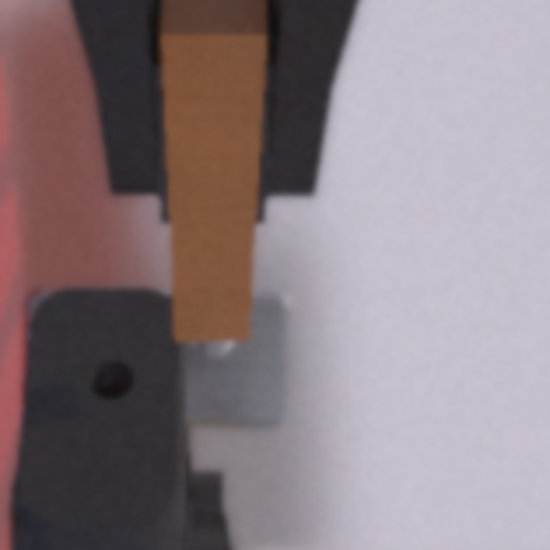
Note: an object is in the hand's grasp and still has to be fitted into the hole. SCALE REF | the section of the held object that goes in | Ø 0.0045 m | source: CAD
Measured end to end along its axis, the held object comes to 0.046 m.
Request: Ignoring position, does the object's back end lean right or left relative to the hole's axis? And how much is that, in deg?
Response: 0 degrees
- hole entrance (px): (111, 379)
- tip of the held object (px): (212, 339)
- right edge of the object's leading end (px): (234, 337)
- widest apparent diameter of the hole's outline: 45 px
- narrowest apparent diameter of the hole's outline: 39 px
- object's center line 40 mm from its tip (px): (213, 58)
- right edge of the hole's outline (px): (134, 378)
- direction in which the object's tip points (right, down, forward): [-0.02, 0.54, 0.84]
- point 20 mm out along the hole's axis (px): (97, 273)
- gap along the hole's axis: 7.7 mm
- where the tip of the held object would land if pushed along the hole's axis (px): (211, 376)
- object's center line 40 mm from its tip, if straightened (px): (213, 58)
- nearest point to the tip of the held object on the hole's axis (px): (106, 342)
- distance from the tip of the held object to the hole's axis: 10.6 mm
